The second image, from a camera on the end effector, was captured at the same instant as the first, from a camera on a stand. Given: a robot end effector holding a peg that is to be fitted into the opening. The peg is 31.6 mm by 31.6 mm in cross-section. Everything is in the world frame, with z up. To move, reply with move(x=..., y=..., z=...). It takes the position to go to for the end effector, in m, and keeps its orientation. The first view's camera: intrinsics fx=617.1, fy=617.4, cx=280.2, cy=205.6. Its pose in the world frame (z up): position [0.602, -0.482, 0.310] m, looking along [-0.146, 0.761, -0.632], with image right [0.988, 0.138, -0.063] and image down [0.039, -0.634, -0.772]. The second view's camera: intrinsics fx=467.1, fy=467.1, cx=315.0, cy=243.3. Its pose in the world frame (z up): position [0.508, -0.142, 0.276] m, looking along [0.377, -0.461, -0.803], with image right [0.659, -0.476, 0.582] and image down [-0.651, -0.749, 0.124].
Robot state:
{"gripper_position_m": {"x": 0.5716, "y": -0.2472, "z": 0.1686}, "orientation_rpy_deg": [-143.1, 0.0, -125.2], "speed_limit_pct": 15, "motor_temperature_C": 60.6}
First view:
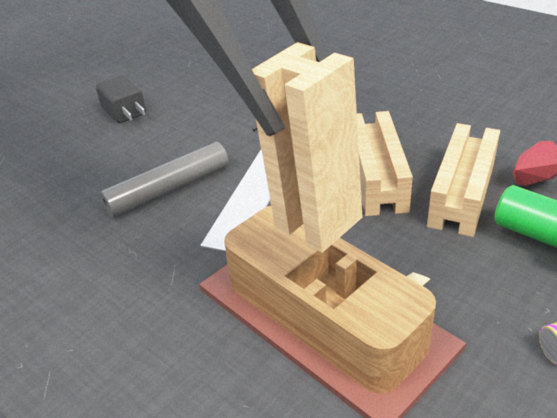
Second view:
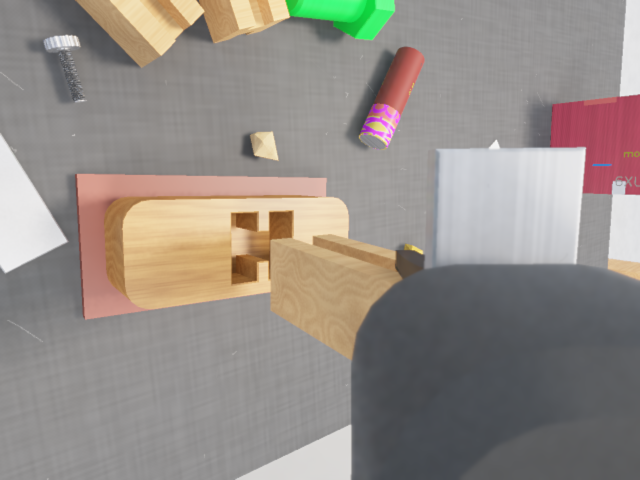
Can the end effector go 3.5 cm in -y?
move(x=0.5716, y=-0.2822, z=0.1686)
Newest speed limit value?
15%
